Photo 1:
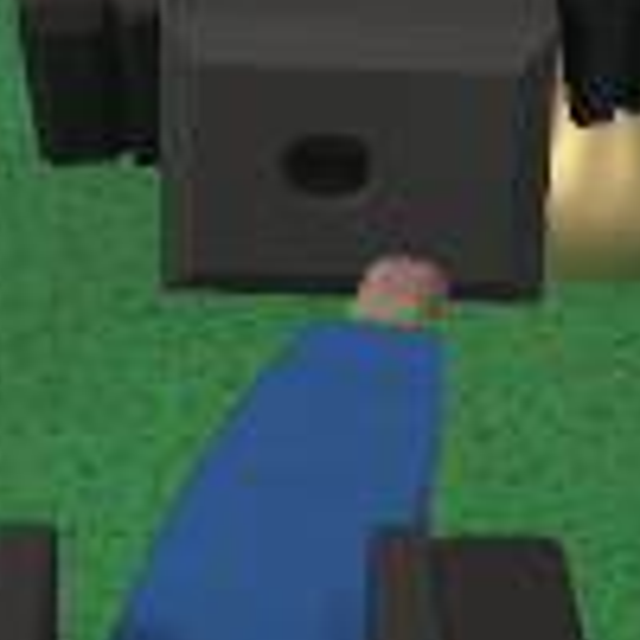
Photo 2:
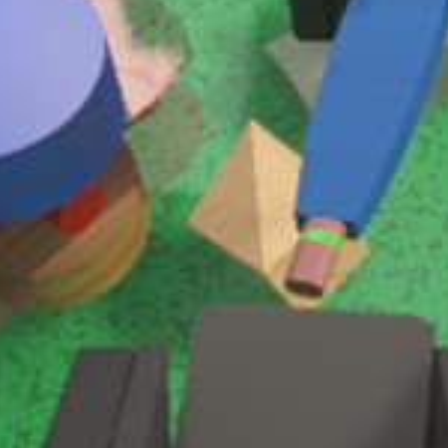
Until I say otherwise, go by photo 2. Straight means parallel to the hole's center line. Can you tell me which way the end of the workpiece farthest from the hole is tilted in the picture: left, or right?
Right
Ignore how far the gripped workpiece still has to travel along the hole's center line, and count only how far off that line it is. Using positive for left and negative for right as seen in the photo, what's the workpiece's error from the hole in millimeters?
+3.6 mm
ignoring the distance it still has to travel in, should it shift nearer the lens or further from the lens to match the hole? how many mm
nearer the lens, 3.6 mm
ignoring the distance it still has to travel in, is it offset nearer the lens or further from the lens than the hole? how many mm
further from the lens, 3.6 mm
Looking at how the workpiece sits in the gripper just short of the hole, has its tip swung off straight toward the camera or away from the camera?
Its tip has swung 3° toward the camera.
